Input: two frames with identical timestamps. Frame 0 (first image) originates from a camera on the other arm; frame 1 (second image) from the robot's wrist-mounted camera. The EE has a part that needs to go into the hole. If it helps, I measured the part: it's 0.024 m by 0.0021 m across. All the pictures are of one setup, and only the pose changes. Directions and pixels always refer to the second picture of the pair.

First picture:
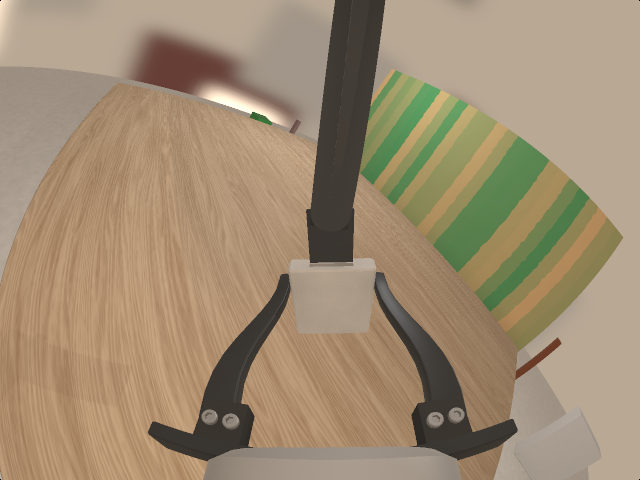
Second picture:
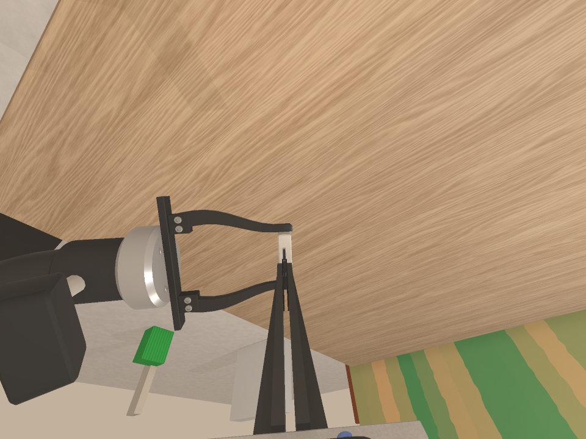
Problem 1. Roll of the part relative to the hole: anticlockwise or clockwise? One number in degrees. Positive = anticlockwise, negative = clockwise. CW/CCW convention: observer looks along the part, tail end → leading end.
0

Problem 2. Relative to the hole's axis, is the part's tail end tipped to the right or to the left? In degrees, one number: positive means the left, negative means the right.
0

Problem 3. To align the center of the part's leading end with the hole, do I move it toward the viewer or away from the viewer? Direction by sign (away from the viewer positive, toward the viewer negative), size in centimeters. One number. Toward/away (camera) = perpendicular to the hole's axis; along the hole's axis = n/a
0.0

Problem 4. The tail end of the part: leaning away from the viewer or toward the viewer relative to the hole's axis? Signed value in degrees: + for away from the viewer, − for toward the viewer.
0

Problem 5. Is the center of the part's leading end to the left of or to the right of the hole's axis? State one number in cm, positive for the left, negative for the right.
0.0

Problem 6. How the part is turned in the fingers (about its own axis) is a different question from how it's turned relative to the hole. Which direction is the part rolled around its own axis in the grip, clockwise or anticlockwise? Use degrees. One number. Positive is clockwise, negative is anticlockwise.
0
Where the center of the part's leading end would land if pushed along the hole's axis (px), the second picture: (284, 260)
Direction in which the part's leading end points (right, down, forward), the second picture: [-0.06, -0.18, 0.98]
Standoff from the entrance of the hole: 0.2 cm

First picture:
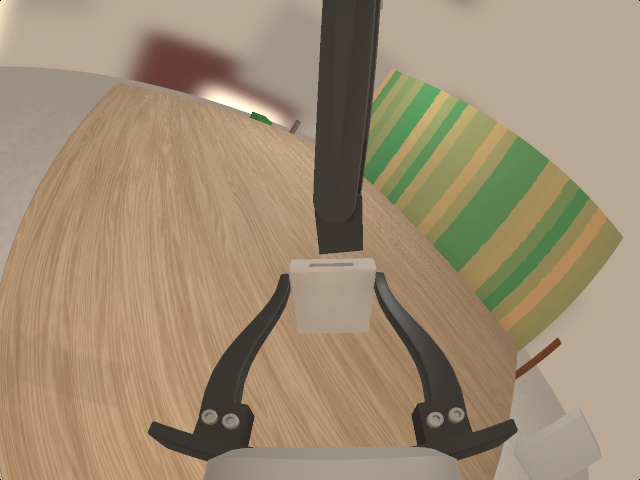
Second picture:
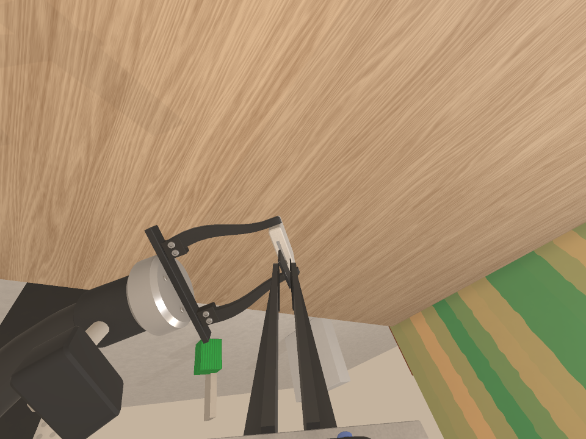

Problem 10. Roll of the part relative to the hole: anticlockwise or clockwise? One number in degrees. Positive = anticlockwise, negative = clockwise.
3

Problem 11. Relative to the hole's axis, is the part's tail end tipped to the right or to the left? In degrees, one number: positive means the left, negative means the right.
1

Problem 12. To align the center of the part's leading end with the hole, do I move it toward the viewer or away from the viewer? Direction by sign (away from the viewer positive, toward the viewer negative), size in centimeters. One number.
-0.5

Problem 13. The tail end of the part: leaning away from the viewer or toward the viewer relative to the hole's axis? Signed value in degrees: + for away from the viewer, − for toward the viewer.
-3

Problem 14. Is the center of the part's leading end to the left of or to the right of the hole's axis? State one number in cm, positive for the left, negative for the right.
-0.2

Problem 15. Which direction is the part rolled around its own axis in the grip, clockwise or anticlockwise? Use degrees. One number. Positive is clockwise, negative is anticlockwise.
-20
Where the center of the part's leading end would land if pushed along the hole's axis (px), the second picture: (284, 258)
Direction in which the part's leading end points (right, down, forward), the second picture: [-0.06, -0.18, 0.98]
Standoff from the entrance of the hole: 0.9 cm

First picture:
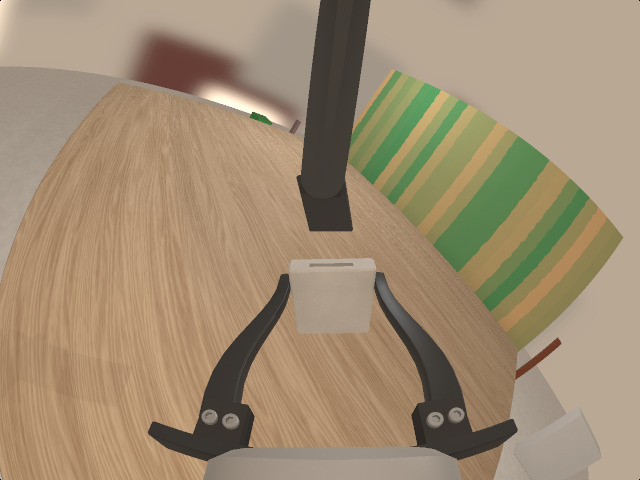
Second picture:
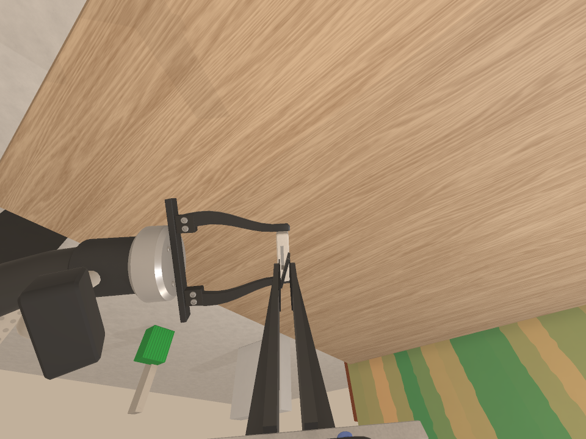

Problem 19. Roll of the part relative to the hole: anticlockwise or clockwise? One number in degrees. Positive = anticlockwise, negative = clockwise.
-17

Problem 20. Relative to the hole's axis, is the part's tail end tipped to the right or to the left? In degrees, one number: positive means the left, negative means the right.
2

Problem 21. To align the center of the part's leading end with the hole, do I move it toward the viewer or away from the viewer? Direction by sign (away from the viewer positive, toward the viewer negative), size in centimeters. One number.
0.0

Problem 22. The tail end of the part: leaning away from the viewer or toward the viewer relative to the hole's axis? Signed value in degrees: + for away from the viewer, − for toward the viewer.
-9

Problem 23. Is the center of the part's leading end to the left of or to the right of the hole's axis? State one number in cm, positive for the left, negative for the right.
-0.3

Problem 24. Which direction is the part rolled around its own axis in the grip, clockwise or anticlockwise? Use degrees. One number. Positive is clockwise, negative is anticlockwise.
17
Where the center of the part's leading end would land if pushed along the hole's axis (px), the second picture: (285, 257)
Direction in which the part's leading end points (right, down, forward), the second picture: [-0.02, -0.03, 1.00]
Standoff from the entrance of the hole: 2.0 cm

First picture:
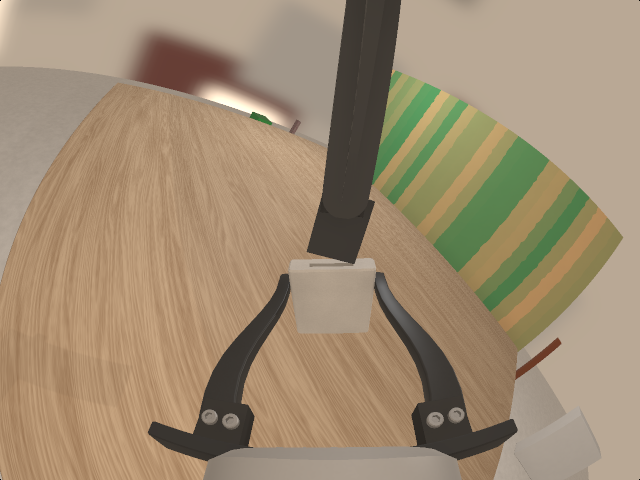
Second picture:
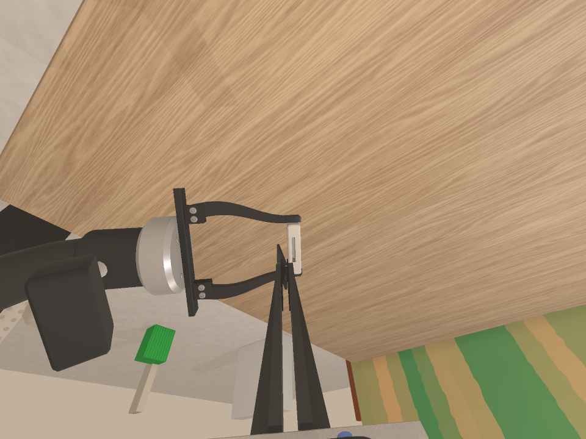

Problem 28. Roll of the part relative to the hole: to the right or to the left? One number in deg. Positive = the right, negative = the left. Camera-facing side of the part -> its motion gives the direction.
0

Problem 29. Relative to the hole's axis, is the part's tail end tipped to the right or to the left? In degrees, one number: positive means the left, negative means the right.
-11

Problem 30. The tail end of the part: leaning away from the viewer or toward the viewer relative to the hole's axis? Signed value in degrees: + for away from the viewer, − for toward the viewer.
18

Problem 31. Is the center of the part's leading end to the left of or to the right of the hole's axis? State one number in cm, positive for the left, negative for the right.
1.5

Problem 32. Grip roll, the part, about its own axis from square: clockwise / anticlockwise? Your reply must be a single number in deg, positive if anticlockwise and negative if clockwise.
-2
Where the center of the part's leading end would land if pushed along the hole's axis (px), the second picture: (278, 250)
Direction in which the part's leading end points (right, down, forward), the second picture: [-0.27, -0.45, 0.85]
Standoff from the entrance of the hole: 1.5 cm
